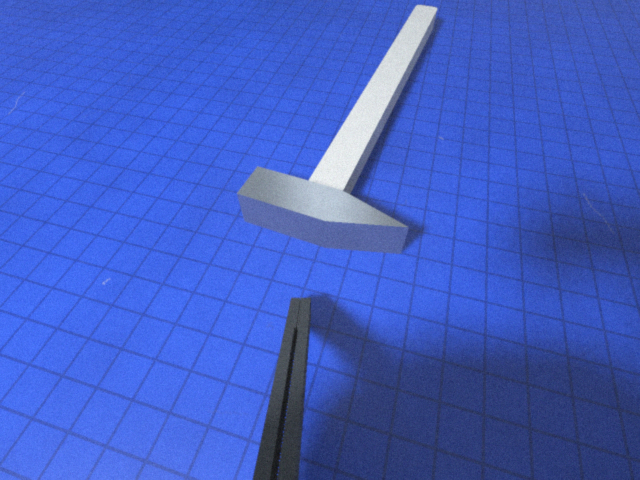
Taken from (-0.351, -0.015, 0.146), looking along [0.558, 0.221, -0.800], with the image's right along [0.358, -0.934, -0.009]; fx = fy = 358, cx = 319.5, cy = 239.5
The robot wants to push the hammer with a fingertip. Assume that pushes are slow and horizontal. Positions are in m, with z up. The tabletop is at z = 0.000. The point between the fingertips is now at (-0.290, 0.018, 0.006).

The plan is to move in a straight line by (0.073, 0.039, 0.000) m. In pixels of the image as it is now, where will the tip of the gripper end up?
(288, 175)

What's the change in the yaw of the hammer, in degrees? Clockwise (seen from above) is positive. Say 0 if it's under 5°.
17
